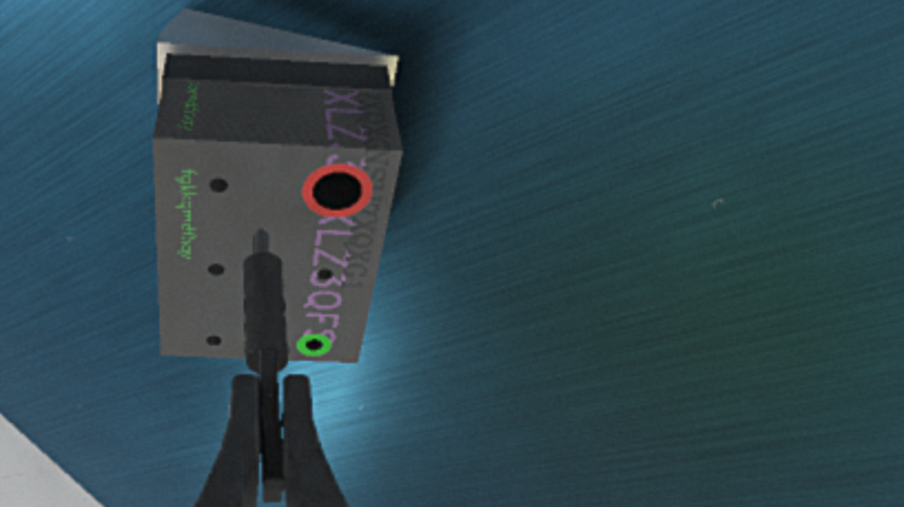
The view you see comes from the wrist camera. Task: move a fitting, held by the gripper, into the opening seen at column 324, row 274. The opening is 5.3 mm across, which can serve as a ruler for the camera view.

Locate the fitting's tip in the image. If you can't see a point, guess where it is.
(260, 231)
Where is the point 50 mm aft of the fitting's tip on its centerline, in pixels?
(267, 369)
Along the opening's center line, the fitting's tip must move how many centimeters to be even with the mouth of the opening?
0.54 cm
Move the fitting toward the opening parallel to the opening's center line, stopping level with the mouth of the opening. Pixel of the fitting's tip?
(261, 219)
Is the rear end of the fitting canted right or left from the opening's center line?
Right
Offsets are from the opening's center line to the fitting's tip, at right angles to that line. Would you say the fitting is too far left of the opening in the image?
Yes
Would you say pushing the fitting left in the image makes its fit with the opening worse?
Yes
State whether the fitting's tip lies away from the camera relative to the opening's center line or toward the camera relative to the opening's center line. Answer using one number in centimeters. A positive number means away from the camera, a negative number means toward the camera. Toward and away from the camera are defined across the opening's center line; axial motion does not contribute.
-2.40
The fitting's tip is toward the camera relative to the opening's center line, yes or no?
Yes
